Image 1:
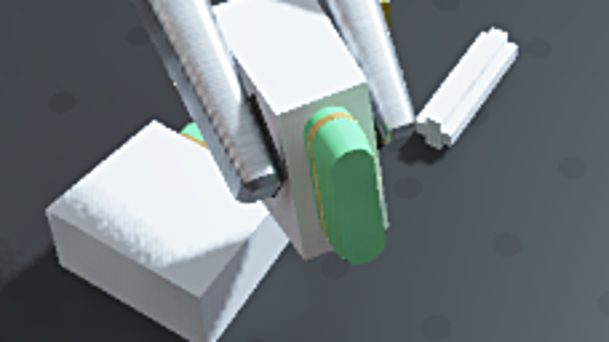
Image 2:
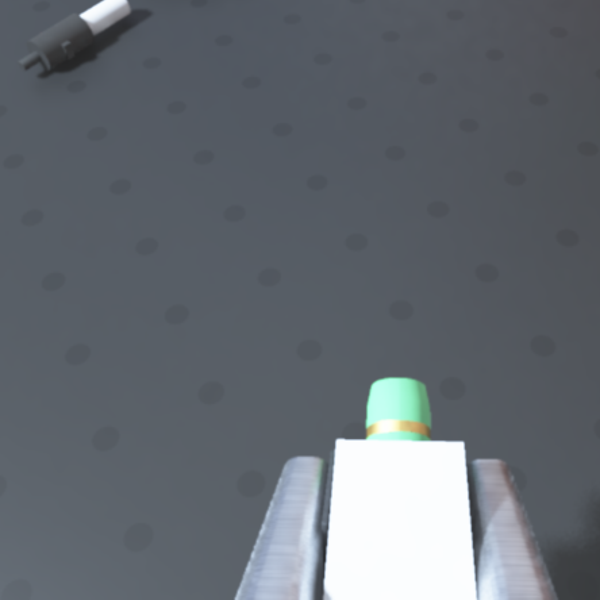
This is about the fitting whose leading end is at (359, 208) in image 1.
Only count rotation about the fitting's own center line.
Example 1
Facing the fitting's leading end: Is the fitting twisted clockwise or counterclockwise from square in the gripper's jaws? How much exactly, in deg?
Counterclockwise, 1 degree
